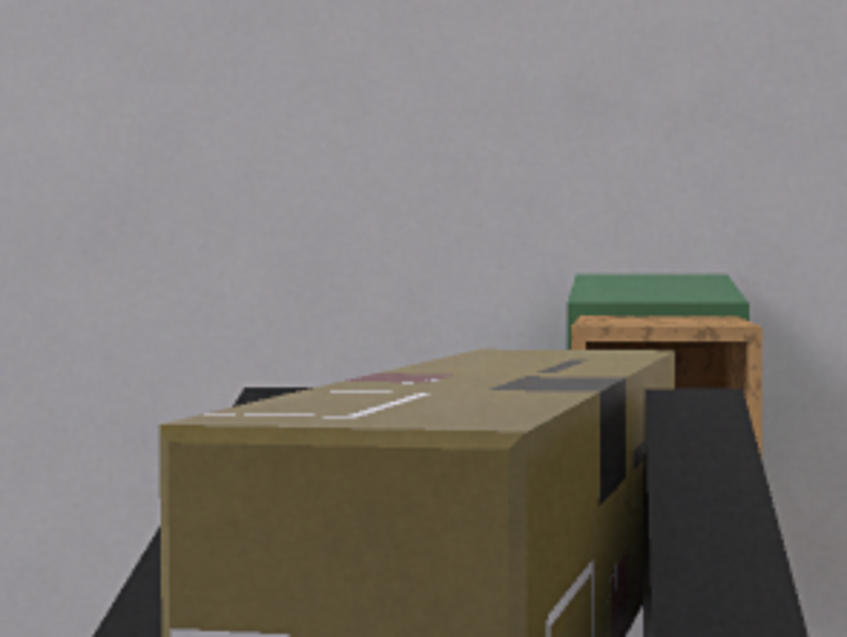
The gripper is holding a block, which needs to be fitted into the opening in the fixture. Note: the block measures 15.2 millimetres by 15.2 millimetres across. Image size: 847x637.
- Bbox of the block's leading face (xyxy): [488, 357, 666, 539]
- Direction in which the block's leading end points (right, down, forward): [0.20, -0.05, 0.98]
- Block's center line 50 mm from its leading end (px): (405, 570)
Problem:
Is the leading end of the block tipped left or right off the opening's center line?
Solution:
Right
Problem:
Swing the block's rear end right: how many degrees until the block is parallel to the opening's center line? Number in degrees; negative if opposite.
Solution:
7
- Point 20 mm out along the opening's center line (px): (672, 443)
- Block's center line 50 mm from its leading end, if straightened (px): (545, 570)
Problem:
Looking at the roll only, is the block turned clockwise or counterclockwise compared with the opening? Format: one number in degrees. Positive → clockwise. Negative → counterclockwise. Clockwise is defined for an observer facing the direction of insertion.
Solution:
0
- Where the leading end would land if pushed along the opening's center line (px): (586, 407)
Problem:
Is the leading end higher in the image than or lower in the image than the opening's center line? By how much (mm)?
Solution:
Higher, 1 mm
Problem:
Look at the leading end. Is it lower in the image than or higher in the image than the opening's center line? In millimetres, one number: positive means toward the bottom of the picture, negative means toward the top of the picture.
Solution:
-1
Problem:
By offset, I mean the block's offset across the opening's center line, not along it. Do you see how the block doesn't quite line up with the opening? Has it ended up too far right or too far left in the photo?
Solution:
It's ended up too far left.
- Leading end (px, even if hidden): (576, 447)
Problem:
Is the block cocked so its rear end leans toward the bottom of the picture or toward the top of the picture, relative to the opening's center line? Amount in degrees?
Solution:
0°
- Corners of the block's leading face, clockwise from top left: (488, 357), (666, 358), (666, 539), (489, 533)
